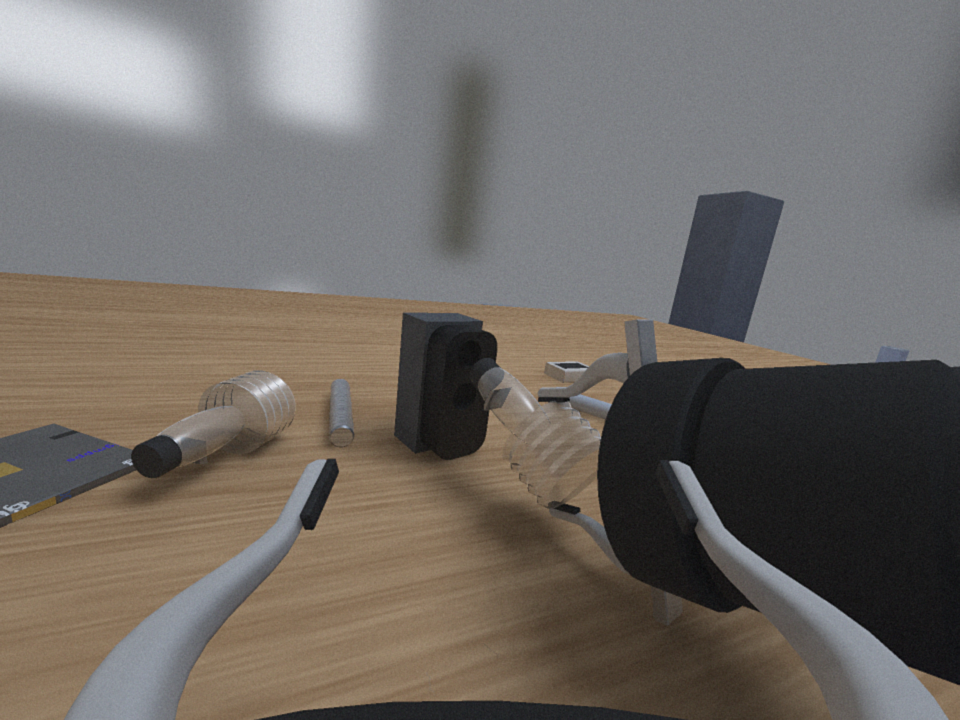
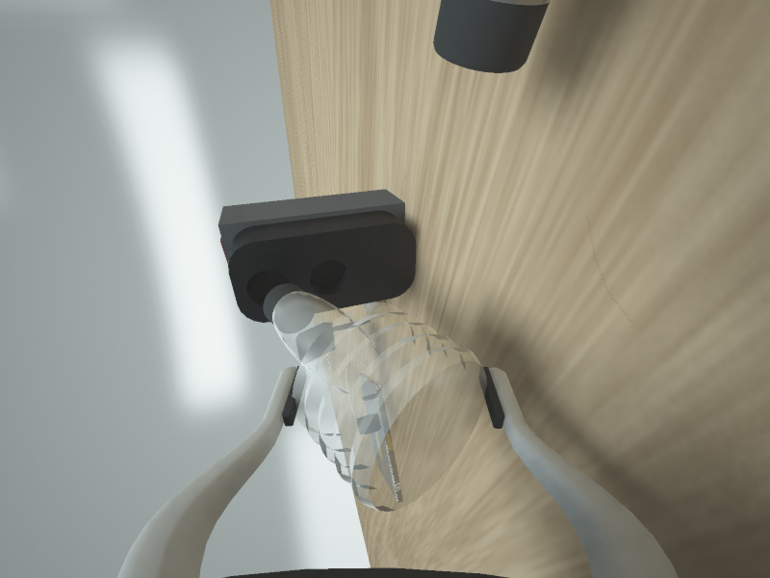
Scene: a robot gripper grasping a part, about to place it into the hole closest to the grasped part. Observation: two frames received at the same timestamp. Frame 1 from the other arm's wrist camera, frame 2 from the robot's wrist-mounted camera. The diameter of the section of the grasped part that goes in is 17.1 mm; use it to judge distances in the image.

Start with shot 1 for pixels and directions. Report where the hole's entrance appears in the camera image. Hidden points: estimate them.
(469, 354)

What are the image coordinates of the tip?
(481, 369)

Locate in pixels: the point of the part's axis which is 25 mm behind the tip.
(507, 398)

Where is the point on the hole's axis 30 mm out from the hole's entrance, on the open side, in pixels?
(503, 369)

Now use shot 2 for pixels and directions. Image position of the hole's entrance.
(268, 288)

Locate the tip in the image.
(283, 302)

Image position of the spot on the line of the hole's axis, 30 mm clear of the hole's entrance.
(272, 329)

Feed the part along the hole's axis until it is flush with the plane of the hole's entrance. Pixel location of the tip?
(281, 287)

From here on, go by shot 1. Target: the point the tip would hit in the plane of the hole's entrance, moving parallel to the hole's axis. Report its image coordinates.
(468, 362)

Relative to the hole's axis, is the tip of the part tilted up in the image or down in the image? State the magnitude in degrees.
19° up

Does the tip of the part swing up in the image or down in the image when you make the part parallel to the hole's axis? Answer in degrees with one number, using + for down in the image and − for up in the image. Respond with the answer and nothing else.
19

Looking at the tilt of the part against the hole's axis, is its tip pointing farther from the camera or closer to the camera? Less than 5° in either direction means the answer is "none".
closer

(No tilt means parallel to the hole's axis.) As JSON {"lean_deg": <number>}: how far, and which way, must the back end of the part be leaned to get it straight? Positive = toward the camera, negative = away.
{"lean_deg": 10}
